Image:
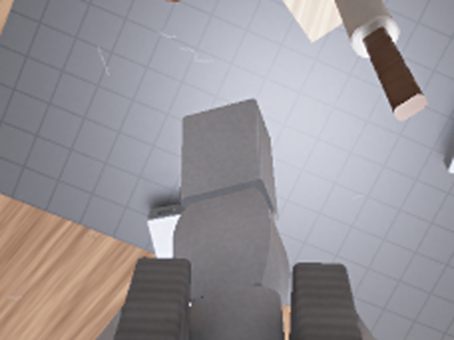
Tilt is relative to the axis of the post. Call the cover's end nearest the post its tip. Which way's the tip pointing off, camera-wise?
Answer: Toward the camera.
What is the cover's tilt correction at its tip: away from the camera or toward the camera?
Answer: The tip needs 17.6° away from the camera.
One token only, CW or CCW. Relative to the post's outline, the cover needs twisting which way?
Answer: CCW
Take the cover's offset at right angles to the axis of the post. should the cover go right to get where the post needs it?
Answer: yes
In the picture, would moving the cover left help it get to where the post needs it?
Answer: No
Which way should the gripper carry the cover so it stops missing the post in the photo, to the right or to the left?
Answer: It should carry it to the right.
